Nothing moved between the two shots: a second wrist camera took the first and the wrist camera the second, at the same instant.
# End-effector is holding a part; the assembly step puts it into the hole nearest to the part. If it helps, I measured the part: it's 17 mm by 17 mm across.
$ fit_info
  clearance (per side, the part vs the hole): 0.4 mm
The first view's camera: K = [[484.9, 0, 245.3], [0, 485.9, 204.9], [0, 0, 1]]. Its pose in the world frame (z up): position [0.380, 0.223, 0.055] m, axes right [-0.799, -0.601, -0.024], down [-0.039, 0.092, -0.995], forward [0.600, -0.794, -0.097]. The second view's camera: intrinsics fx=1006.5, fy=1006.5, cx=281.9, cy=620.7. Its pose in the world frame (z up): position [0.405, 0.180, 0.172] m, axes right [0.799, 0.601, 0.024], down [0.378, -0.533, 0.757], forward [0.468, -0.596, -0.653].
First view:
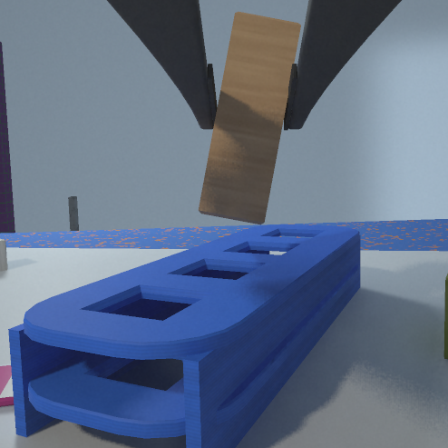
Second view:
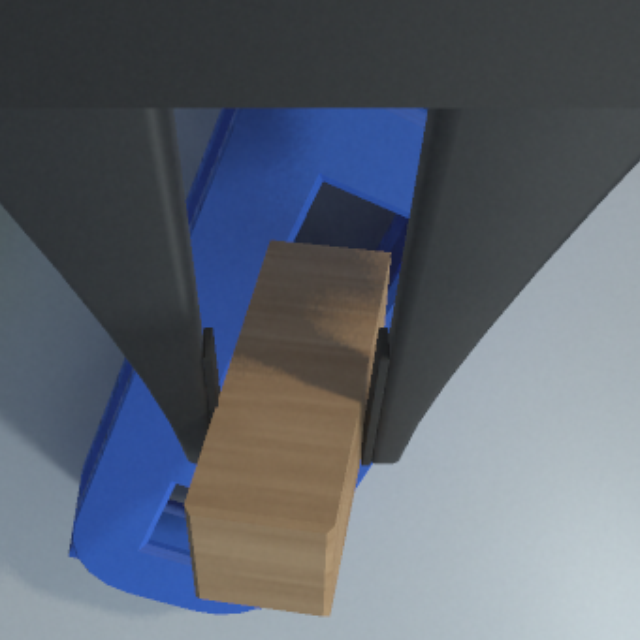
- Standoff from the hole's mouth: 0.014 m
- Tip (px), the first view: (231, 218)
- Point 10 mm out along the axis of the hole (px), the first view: (217, 232)
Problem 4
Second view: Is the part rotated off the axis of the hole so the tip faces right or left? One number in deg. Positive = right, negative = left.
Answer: 13
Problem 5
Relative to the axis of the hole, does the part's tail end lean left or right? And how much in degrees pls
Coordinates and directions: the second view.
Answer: 13° left
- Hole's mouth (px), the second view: (349, 258)
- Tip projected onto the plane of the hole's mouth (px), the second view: (324, 244)
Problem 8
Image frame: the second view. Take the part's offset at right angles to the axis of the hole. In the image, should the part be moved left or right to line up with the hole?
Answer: Right
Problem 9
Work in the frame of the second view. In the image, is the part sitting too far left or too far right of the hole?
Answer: Left
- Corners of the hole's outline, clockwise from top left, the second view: (323, 185), (426, 230), (372, 323), (274, 285)
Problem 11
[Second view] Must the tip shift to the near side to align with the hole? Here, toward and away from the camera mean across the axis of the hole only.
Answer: No
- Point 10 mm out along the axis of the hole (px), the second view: (353, 292)
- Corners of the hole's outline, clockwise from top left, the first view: (174, 272), (206, 259), (260, 263), (233, 278)
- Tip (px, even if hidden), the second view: (329, 294)
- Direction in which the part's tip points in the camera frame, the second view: [0.18, -0.80, 0.57]
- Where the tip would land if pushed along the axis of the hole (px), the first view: (232, 269)
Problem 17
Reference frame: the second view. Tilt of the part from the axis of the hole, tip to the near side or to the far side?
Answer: Near side
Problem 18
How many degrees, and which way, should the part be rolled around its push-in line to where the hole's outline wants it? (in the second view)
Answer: 24° clockwise.
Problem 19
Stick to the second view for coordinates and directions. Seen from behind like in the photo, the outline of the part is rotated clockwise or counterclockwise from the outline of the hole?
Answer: counterclockwise
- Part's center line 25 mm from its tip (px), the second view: (299, 410)
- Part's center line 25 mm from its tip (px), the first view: (248, 127)
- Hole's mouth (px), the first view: (218, 268)
